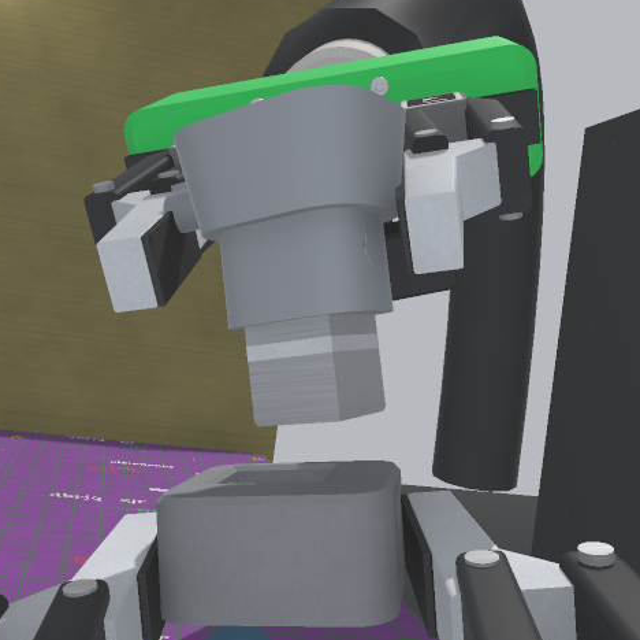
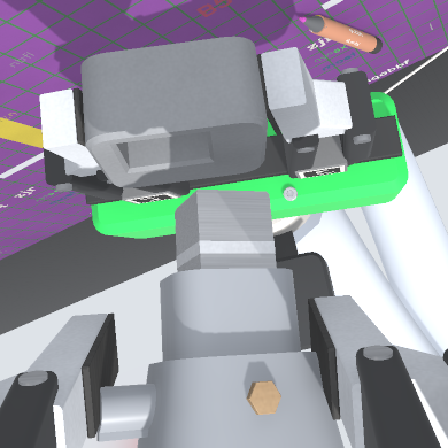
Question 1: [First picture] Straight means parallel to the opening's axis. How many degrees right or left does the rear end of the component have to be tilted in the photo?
3° right.
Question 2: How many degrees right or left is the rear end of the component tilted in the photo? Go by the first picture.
3° left.
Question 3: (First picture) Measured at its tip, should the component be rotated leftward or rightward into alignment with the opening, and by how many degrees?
Leftward, 3°
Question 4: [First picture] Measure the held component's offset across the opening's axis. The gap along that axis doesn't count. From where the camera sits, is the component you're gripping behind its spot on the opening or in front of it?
In front
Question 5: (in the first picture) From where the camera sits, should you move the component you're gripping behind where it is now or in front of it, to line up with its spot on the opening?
Behind
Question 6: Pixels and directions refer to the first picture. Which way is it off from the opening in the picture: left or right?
Right
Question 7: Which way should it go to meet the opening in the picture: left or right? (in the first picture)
Left
